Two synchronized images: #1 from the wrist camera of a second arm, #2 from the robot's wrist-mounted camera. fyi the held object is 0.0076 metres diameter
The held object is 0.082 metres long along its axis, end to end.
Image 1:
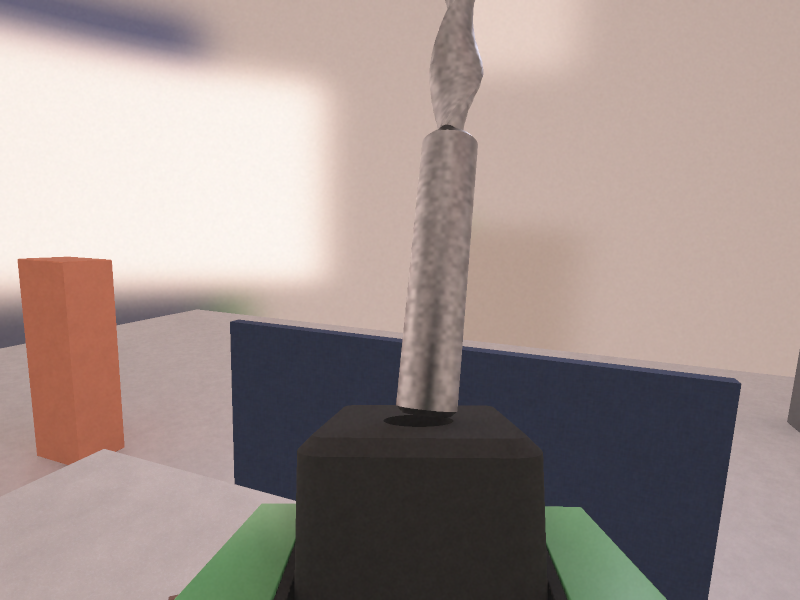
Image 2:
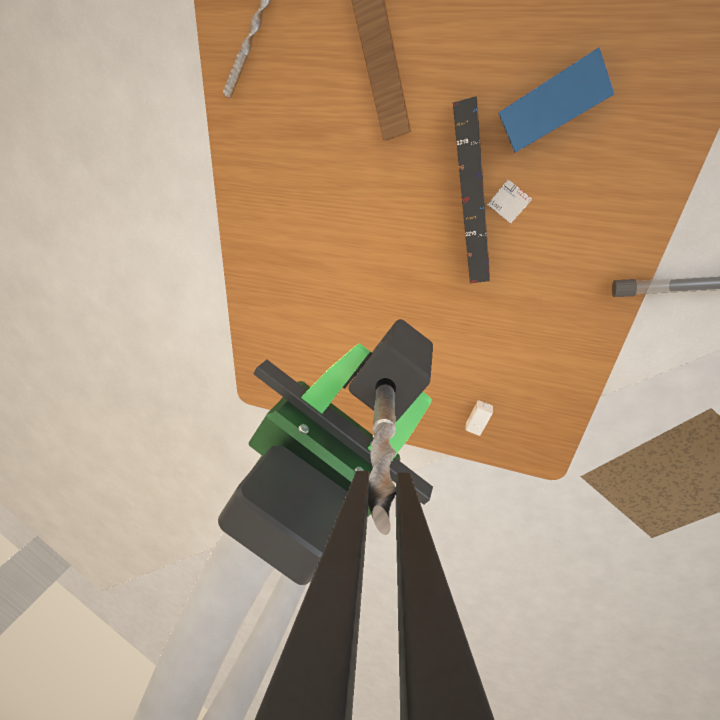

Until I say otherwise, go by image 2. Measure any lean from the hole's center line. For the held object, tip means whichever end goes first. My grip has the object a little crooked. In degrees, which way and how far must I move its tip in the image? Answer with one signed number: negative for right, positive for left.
-7°
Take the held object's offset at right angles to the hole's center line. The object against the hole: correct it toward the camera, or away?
toward the camera
